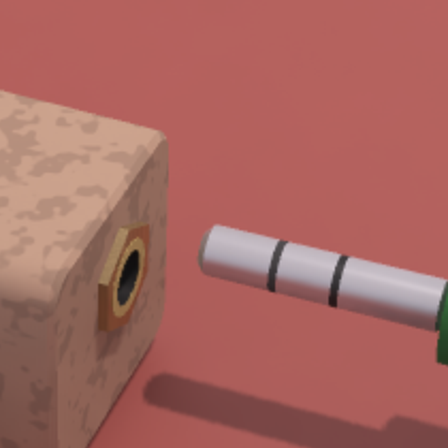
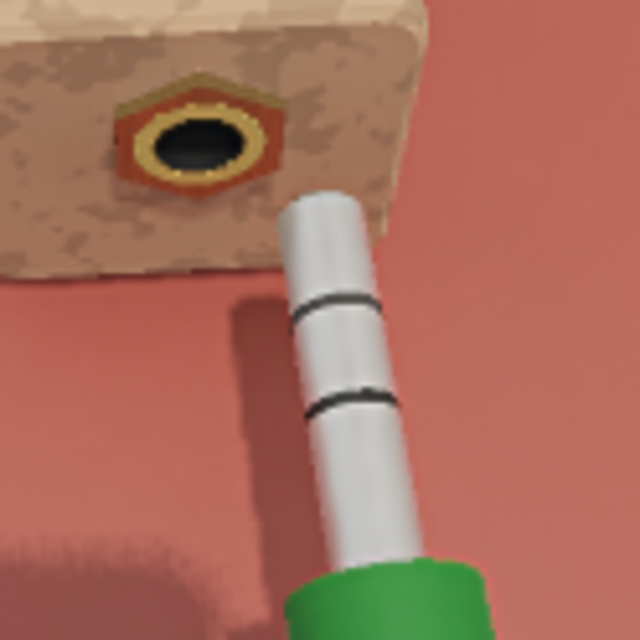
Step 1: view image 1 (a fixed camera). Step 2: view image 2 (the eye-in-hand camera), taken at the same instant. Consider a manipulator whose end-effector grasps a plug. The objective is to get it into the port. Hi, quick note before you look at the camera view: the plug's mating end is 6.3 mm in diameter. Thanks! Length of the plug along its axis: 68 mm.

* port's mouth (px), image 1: (128, 277)
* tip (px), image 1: (203, 248)
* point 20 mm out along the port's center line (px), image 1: (287, 323)
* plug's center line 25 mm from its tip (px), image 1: (407, 297)
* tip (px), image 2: (317, 207)
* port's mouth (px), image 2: (199, 146)
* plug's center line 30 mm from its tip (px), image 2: (383, 594)
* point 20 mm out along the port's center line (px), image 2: (217, 382)
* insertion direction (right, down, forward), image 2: [-0.04, -0.91, 0.41]
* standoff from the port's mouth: 6.4 mm
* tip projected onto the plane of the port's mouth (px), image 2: (309, 135)
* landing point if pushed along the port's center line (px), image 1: (154, 234)
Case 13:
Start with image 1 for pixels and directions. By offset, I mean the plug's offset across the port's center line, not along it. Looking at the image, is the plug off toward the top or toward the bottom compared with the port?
It's off toward the top of the image.
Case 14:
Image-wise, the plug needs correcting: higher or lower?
Lower
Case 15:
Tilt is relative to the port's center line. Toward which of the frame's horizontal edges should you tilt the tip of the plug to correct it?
Toward the top edge
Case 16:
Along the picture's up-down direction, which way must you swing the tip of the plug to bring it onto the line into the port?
Upward
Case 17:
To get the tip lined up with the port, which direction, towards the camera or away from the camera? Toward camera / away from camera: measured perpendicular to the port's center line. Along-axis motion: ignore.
towards
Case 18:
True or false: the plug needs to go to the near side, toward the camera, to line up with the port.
True
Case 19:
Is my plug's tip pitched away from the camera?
No.
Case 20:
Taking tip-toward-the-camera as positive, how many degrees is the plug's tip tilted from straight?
2.2 degrees
